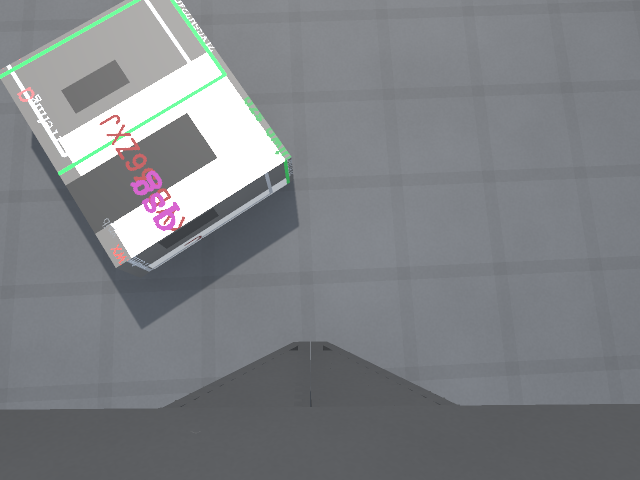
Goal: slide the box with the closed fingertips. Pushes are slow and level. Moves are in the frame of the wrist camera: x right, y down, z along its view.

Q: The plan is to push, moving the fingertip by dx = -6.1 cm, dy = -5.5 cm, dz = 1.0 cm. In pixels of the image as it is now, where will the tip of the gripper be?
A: (101, 170)

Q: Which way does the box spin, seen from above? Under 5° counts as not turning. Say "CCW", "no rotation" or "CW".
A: CW

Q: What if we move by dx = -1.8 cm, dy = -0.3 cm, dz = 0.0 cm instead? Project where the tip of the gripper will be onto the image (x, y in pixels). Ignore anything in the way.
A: (244, 359)

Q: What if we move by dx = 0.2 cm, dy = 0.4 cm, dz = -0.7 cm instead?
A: (317, 392)

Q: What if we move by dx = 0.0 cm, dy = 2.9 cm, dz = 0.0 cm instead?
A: (310, 475)

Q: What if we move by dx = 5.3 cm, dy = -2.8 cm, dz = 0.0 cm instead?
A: (508, 264)
